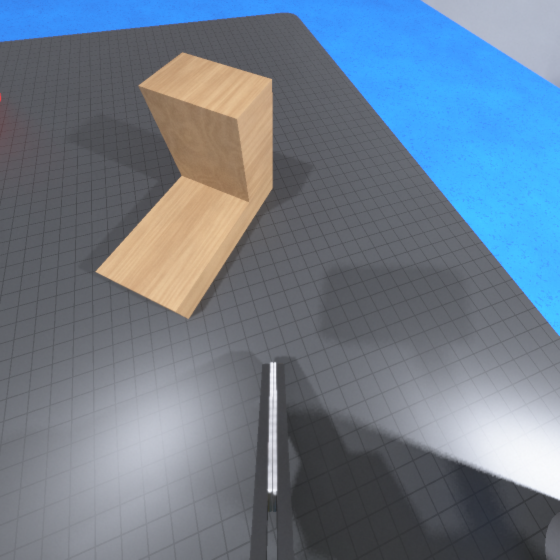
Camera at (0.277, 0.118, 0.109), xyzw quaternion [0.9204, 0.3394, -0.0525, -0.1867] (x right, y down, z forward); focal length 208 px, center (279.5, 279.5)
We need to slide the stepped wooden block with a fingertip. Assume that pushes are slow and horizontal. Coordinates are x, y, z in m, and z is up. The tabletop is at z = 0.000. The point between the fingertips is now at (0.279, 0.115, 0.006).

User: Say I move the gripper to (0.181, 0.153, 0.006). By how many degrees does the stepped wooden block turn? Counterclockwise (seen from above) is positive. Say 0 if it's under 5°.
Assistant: -43
